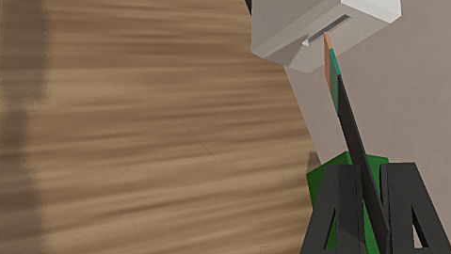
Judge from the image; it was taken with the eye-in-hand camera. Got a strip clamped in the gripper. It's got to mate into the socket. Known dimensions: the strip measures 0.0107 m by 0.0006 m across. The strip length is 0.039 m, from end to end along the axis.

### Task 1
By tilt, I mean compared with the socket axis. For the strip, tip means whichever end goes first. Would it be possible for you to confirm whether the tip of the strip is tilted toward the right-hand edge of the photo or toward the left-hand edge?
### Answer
It is tilted toward the left-hand edge.
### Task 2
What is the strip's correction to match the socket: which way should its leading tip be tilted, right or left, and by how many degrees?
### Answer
Right, 11.3 degrees
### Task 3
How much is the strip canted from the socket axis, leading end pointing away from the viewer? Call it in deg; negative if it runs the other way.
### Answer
15.2
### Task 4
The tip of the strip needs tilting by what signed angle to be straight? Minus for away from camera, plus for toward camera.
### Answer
+15.2°
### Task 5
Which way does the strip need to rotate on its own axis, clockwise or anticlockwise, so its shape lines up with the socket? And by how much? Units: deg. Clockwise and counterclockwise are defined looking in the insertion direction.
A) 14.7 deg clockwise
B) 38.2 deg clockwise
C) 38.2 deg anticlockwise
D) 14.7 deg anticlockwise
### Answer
B
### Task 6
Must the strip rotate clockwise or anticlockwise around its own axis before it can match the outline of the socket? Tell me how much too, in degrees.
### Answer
38.2 deg clockwise
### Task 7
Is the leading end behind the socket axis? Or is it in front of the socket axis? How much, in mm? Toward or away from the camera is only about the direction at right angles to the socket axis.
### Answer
3 mm behind
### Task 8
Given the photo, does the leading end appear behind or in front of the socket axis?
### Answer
behind
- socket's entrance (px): (326, 30)
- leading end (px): (326, 54)
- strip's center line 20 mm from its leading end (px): (354, 143)
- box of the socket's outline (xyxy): [303, 15, 350, 45]
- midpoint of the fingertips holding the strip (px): (370, 167)
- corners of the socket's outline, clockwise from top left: (303, 43), (344, 15), (350, 17), (308, 45)
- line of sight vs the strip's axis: 47.2 deg
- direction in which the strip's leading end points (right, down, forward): [-0.18, -0.77, 0.61]
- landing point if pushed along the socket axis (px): (325, 39)
